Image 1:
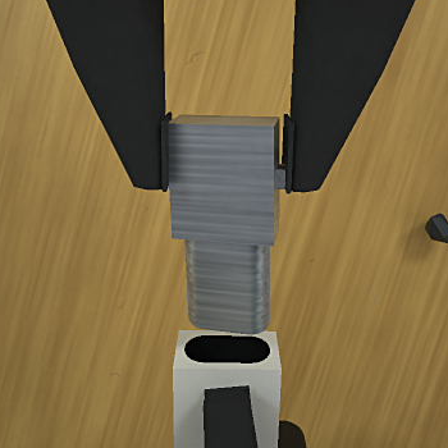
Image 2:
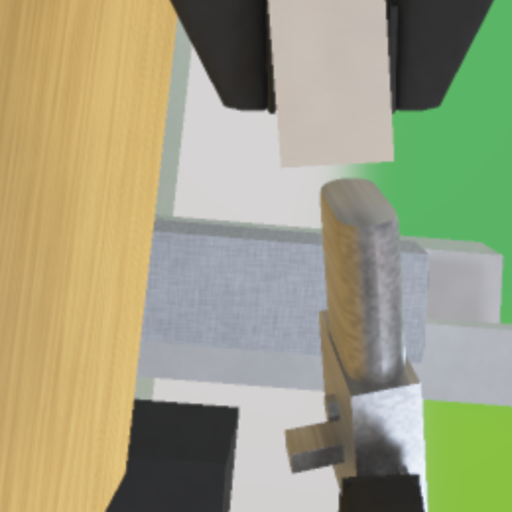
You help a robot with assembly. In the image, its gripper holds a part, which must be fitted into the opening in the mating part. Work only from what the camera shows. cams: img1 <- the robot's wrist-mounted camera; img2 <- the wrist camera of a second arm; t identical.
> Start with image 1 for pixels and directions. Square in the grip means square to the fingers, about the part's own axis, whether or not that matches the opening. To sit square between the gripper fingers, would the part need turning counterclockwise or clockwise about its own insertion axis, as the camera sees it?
Counterclockwise
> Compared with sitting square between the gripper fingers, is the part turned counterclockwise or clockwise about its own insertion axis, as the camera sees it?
Clockwise
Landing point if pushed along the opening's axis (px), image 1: [228, 354]
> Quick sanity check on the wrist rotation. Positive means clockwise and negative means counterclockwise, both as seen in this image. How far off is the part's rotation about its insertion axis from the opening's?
12°
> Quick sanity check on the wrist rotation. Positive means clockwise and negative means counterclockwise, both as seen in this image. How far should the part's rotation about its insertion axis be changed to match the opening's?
-12°
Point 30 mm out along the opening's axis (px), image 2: [349, 322]
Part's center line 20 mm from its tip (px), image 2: [363, 319]
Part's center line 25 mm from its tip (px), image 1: [226, 230]
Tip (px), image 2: [356, 200]
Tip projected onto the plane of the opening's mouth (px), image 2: [352, 137]
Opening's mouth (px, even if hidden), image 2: [337, 138]
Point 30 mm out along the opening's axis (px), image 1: [229, 244]
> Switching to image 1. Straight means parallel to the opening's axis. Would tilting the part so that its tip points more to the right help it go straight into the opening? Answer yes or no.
no
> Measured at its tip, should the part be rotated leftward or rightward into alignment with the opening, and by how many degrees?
Leftward, 2°
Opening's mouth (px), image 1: [227, 348]
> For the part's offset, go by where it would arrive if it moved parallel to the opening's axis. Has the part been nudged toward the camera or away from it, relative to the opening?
Toward it
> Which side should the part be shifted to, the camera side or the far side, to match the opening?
The far side, 2.3 mm.
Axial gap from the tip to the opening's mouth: 9.9 mm
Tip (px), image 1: [228, 321]
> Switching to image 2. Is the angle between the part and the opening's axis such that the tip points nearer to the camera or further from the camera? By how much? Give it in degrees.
2° nearer
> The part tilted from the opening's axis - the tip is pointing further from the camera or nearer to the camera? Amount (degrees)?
2° nearer
